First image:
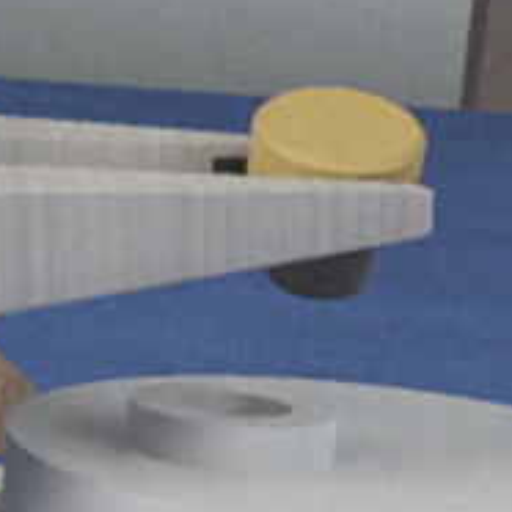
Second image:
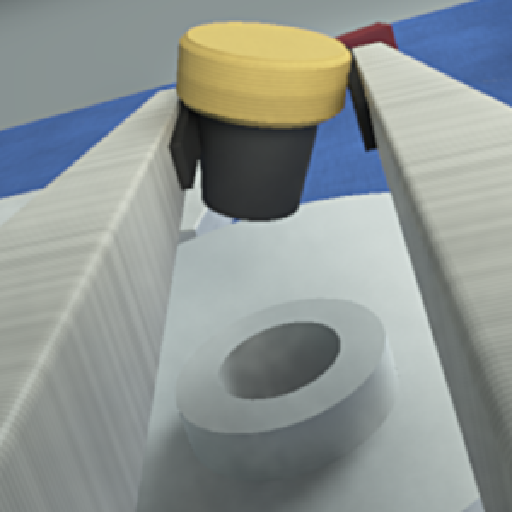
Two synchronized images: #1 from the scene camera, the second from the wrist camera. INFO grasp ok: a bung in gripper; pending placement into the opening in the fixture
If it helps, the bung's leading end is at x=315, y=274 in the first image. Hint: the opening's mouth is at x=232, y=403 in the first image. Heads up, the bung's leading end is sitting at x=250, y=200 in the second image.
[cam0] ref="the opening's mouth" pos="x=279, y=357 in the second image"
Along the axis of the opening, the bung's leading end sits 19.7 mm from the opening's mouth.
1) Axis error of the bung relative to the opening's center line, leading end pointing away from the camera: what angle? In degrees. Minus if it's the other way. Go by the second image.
+6
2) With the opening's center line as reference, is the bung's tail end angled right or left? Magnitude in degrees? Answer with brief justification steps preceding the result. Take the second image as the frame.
Leading end at x=250, y=200
20 mm back along its center line: x=263, y=67
If it were straight, that would be at x=209, y=70
The difference has a component of 51.8 px right
At about 7.17 px/mm, that's 51.8 / 7.17 = 7.2 mm
Its tail end leans asin(7.2 / 20) = 21° that way, so its leading end points left
=> Right, 21°
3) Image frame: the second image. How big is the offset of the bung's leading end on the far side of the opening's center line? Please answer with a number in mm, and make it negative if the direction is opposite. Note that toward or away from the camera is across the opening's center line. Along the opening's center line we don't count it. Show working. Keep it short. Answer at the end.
The second image: leading end at x=250, y=200, opening at x=279, y=357
The first image: leading end at x=315, y=274, opening at x=232, y=403
Let g be the gap along the axis, d the offset away from the second image's camera, and s the offset to the right in the second image
s ≈ 2.9 mm
In the second image it looks 21.7 mm out along the axis: 0.86 g + 0.5 d - 0.01 s = 21.7
In the first image it looks 9.8 mm across the axis (right is positive): 0.93 d + 0.38 s = 9.8
Solving: g = 19.8 mm, d = 9.4 mm
=> +9.4
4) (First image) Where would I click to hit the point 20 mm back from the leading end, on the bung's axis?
x=336, y=149
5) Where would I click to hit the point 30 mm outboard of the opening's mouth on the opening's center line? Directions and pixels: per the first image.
x=254, y=196
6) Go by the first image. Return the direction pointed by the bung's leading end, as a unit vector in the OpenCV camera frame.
[-0.06, 0.79, 0.61]
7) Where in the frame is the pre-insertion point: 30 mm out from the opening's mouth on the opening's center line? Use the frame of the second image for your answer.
x=214, y=158
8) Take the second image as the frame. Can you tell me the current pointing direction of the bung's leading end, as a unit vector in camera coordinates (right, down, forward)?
[-0.10, 0.96, 0.25]
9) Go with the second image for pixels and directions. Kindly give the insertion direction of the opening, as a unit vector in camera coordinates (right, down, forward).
[0.28, 0.94, 0.19]
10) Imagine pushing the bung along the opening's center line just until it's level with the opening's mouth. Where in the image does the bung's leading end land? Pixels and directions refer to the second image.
x=288, y=319
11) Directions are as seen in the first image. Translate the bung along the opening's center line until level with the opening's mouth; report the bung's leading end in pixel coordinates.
x=300, y=409
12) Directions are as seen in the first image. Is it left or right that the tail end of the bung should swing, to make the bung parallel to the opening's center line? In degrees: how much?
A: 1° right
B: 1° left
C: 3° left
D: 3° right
C
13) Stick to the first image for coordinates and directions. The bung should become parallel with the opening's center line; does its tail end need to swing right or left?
Left
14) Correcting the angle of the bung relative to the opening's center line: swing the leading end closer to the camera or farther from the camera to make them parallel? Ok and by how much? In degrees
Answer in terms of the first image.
Closer, 22°
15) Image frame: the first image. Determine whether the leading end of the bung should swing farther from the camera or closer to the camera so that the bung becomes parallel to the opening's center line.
Closer
